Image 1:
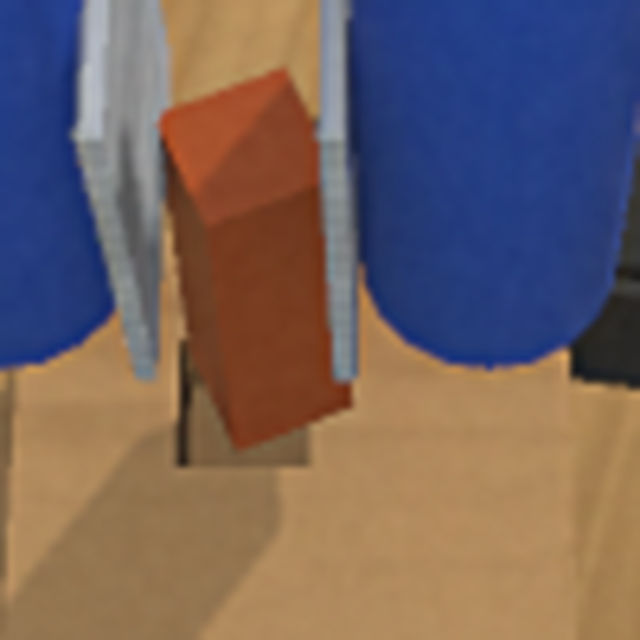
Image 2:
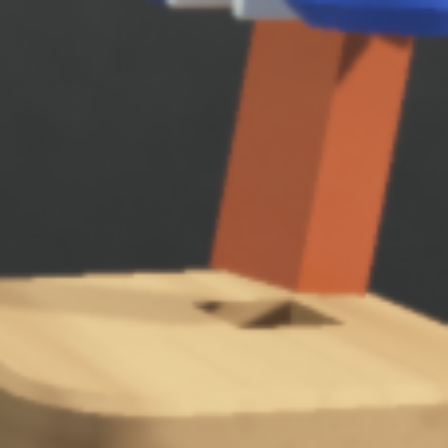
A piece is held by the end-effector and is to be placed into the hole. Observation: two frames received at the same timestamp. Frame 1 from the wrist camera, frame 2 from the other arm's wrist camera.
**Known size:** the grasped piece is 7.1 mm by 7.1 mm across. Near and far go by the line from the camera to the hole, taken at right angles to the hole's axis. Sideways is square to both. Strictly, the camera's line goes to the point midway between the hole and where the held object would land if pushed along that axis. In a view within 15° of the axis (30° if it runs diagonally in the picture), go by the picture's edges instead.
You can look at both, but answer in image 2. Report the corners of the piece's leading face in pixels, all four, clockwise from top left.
(210, 267), (277, 271), (364, 296), (296, 293)
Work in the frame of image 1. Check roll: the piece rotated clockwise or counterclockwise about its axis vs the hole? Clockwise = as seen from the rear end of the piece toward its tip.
Counterclockwise
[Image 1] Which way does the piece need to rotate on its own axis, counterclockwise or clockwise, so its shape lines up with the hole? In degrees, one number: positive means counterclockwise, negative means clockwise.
-23.9
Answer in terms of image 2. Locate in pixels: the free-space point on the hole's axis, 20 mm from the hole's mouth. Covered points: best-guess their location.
(274, 24)
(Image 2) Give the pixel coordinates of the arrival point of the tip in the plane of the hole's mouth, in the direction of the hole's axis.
(285, 318)
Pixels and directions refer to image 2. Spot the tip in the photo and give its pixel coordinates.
(286, 281)
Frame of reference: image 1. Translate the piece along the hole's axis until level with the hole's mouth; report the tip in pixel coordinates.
(273, 393)
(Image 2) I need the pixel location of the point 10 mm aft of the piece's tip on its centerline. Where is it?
(313, 137)
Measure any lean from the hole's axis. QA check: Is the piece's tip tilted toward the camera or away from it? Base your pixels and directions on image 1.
The tip is tilted 9.8° toward the camera.
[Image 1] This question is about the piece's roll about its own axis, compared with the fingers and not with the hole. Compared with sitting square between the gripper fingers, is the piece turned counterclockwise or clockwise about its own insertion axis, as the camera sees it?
Counterclockwise
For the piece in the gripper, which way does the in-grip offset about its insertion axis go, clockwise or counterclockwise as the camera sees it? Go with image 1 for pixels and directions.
counterclockwise
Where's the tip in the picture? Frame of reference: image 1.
(271, 378)
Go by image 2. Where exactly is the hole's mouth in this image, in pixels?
(266, 313)
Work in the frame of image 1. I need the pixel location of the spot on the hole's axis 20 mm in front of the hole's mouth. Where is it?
(224, 279)
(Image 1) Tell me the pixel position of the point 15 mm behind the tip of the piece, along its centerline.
(256, 241)
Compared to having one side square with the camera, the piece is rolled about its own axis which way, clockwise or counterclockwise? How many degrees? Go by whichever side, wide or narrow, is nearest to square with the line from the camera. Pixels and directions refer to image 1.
16.9° counterclockwise
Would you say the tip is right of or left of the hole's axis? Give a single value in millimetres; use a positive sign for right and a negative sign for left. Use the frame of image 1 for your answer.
1.7
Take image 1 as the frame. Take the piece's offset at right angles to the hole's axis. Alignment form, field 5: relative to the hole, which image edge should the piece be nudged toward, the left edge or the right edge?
Left edge
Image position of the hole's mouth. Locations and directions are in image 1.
(245, 402)
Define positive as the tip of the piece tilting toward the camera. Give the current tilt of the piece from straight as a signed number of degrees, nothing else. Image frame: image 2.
5.1
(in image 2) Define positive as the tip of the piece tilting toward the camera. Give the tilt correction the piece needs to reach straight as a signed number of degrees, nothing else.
-5.1
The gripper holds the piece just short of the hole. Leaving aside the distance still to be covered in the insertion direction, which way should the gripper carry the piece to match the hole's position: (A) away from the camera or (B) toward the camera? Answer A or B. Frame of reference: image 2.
A
